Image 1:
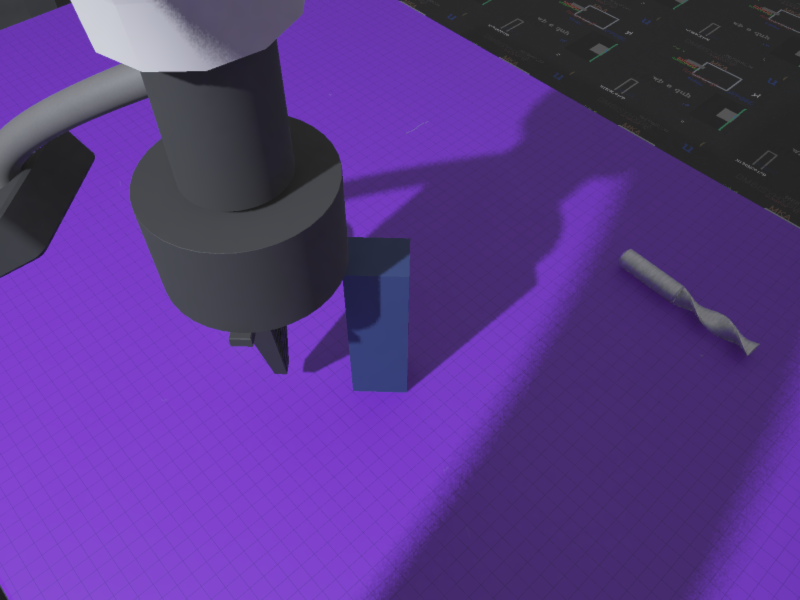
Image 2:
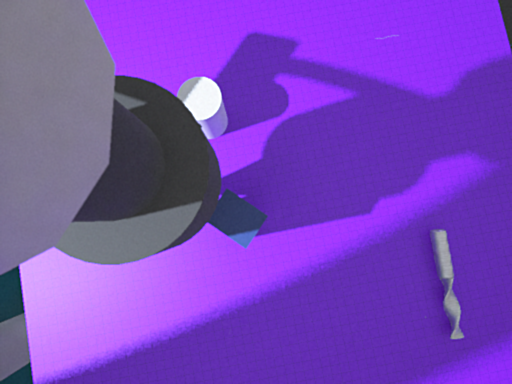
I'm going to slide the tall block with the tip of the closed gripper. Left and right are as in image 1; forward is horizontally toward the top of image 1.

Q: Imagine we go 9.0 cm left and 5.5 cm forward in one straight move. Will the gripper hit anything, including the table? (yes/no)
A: no
